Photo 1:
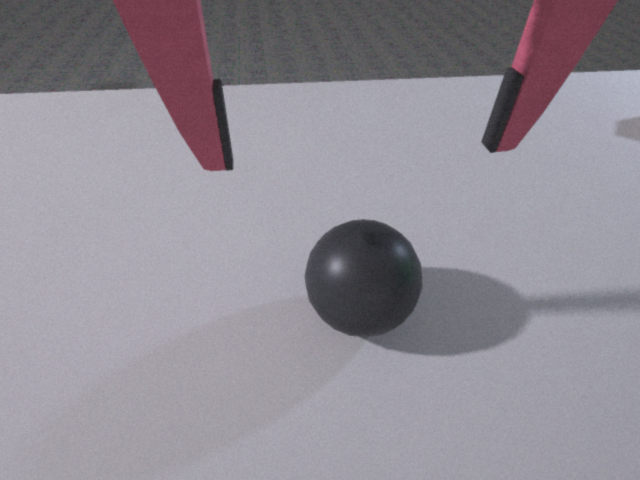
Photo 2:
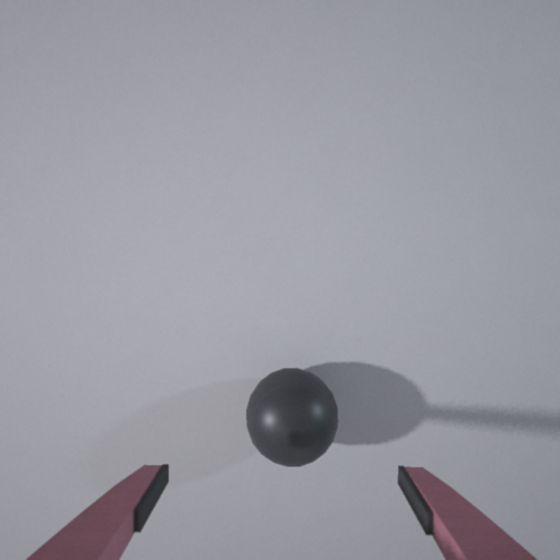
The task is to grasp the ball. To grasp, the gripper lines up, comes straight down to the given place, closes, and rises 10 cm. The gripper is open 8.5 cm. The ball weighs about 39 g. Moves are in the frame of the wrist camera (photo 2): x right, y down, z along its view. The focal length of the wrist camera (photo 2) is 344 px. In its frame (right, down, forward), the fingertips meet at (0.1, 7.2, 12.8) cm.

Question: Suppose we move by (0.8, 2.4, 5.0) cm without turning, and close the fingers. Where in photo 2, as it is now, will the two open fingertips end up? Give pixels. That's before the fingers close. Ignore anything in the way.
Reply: (215, 465) and (380, 466)

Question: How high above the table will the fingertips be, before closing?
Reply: 3.4 cm

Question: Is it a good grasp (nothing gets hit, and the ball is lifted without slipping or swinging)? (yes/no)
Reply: no

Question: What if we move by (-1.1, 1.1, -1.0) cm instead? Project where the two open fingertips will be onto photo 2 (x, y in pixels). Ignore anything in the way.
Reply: (128, 521) and (375, 523)

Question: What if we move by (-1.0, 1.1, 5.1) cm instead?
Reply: (181, 439) and (344, 440)

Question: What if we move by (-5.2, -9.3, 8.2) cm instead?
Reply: (127, 245) and (265, 245)

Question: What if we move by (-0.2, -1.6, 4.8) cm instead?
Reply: (194, 388) and (360, 389)
